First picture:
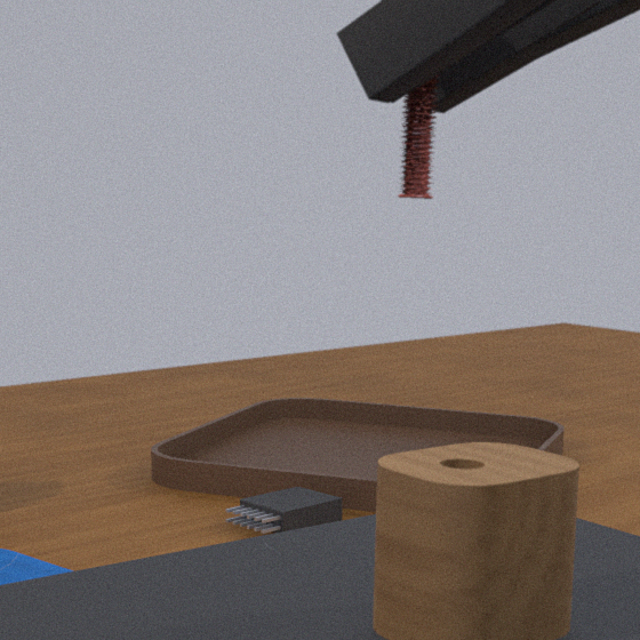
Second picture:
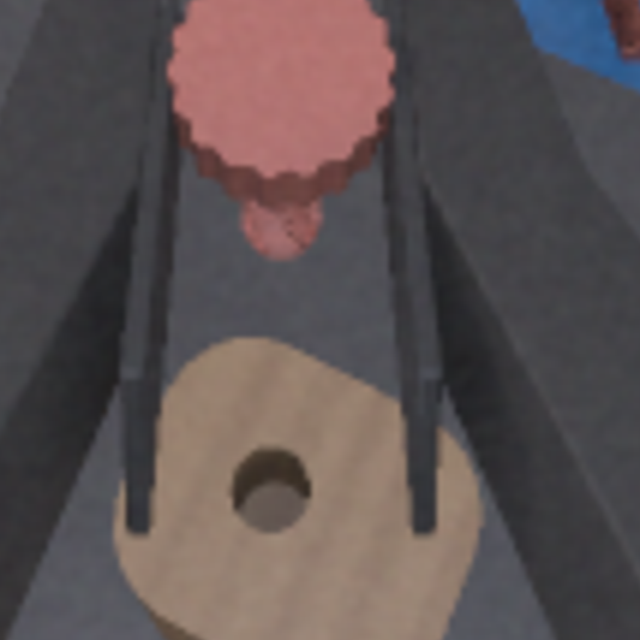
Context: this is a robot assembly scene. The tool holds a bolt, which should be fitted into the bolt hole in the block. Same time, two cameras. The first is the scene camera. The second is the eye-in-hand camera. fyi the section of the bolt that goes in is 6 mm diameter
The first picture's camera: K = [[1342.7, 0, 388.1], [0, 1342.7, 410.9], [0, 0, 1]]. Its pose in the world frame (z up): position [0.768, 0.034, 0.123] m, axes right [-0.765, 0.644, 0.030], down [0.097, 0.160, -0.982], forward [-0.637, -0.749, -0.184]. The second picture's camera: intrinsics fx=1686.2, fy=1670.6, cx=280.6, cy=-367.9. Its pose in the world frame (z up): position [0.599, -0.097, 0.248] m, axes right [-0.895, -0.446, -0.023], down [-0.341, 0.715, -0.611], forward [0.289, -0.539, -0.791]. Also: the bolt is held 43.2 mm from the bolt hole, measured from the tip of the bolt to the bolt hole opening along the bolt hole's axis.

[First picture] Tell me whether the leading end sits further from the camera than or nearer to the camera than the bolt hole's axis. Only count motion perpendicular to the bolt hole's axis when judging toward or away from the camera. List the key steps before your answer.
Leading end at (415, 198), bolt hole at (462, 463)
Gap along the axis ≈ 43.2 mm
Pushed straight in, it lands at (406, 454)
Its miss has a component of 7.4 px further from the camera
Scale that way ≈ 1.3 px/mm
Offset = 7.4 / 1.3 = 5.7 mm
=> further
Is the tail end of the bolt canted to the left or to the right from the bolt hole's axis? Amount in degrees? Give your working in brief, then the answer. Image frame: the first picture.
Leading end at (415, 198)
10 mm back along its center line: (418, 136)
If it were straight, that would be at (417, 136)
The difference has a component of 0.8 px to the right
At about 6.12 px/mm, that's 0.8 / 6.12 = 0.1 mm
Its tail end leans asin(0.1 / 10) = 1° that way, so its leading end points to the left
=> 1° right
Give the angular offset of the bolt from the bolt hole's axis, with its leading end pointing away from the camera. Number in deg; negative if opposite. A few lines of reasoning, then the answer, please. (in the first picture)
If it were straight, the bolt would be seen about 88° from end-on
It's seen about 90° from end-on
Its tail end leans 90 - 88 = 2° further from the camera, so its leading end points nearer to the camera
=> -2
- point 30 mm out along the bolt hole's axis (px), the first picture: (469, 283)
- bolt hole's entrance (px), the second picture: (270, 488)
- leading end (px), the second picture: (281, 222)
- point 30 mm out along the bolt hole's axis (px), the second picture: (260, 412)
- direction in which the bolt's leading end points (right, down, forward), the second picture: [0.00, 0.61, 0.79]
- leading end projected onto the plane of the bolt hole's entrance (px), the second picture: (291, 367)
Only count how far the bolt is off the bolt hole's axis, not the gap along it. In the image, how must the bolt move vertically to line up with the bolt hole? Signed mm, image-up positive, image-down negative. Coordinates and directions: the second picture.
-10.8 mm
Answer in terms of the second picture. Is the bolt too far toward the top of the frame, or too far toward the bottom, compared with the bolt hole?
Too far toward the top
